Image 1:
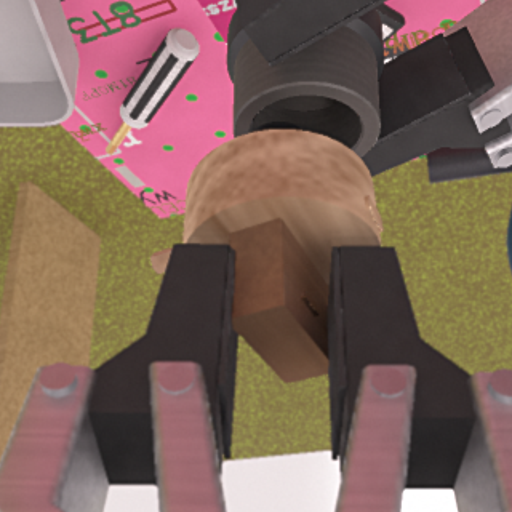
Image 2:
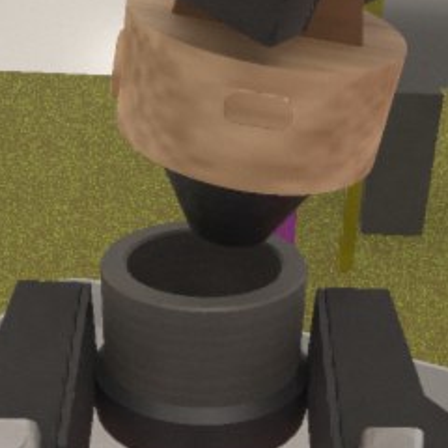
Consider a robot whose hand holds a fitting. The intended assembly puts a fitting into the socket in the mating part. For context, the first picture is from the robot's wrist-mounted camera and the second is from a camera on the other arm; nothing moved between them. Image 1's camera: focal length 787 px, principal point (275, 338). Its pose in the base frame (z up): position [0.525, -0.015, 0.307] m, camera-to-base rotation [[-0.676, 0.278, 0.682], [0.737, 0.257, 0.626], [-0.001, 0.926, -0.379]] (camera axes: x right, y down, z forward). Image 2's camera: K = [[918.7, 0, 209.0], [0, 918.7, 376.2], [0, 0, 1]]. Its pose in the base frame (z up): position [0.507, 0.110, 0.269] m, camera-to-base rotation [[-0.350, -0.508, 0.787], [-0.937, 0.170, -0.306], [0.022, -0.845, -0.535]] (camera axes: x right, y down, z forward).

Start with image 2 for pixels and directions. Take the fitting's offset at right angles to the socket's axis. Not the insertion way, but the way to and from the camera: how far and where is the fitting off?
4.3 mm too far from the camera
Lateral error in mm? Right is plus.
3.1 mm
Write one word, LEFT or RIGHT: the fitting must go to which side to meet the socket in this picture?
LEFT
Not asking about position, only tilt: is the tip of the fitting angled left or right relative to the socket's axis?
Left
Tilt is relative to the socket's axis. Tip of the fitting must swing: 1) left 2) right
2
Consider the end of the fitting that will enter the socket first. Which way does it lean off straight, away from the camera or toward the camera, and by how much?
Away from the camera, 5.2°
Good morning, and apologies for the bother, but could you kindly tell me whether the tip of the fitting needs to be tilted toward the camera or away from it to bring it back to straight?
Toward
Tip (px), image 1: (278, 143)
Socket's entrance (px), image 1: (306, 133)
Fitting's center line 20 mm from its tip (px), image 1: (281, 229)
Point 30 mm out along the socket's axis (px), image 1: (308, 278)
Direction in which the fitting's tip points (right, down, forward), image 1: [-0.02, -0.85, 0.52]
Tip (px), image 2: (228, 226)
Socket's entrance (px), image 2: (204, 260)
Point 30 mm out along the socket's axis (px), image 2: (209, 20)
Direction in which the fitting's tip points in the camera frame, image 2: [-0.15, 0.78, 0.60]
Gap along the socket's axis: 3.0 mm
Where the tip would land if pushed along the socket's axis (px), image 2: (227, 247)
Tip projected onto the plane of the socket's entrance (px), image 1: (278, 130)
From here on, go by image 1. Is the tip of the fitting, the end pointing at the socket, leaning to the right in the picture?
No
